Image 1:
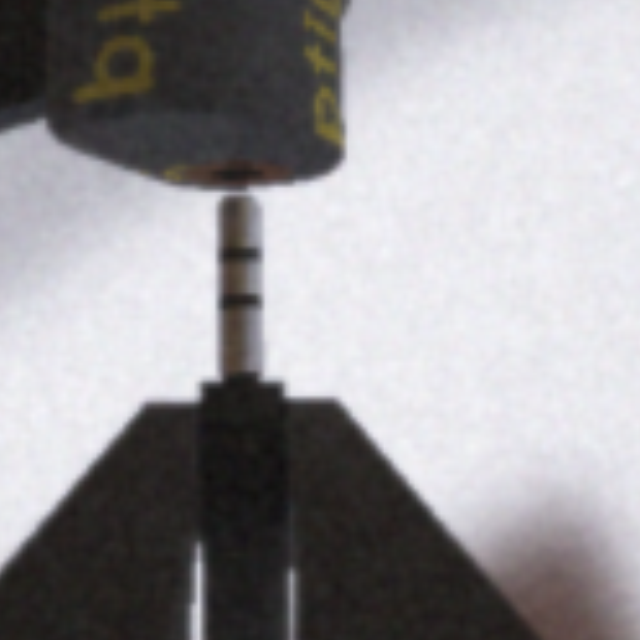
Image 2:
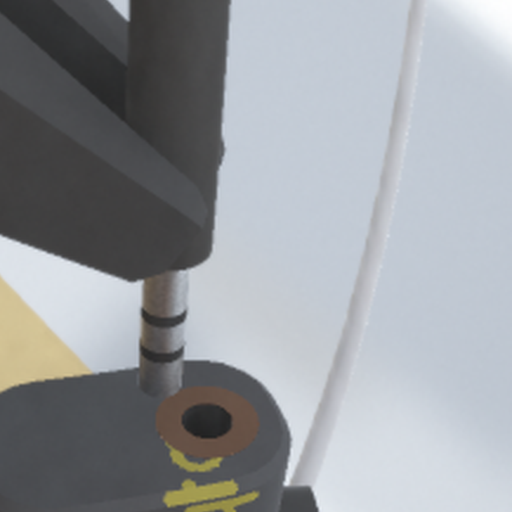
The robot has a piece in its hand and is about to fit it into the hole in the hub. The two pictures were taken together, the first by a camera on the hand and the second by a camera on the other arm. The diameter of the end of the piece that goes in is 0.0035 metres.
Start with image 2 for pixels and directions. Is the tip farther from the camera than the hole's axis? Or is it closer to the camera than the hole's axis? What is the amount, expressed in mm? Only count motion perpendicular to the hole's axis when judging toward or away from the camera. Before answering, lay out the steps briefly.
Image 2: tip at (159, 388), hole at (207, 421)
Image 1: tip at (238, 196), hole at (236, 173)
Let g be the gap along the axis, d the offset away from image 2's camera, and s the offset to the right in image 2
s ≈ -4.1 mm
In image 2 it looks 2.3 mm out along the axis: 0.72 g + 0.7 d + 0.03 s = 2.3
In image 1 it looks 0.1 mm across the axis (right is positive): 0.99 d + 0.14 s = 0.1
Solving: g = 2.7 mm, d = 0.7 mm
=> 0.7 mm farther
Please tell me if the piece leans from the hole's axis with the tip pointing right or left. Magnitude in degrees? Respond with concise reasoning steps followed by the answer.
Tip at (159, 388)
30 mm back along its center line: (177, 38)
If it were straight, that would be at (177, 38)
The difference has a component of 0.7 px right
At about 15.32 px/mm, that's 0.7 / 15.32 = 0.0 mm
Its tail end leans asin(0.0 / 30) = 0° that way
=> 0°
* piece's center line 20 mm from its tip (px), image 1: (242, 462)
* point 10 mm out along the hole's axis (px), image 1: (238, 298)
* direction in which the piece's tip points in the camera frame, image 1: [-0.02, -0.99, 0.13]
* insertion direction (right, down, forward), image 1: [-0.01, -0.99, 0.13]
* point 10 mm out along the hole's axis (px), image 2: (216, 327)
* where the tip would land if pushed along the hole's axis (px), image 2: (158, 411)
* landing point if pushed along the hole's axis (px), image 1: (238, 161)
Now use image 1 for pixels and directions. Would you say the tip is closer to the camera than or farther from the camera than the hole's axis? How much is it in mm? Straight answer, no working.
4.1 mm closer
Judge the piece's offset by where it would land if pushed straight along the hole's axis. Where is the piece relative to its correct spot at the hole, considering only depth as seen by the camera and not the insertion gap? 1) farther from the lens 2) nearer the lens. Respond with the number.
2
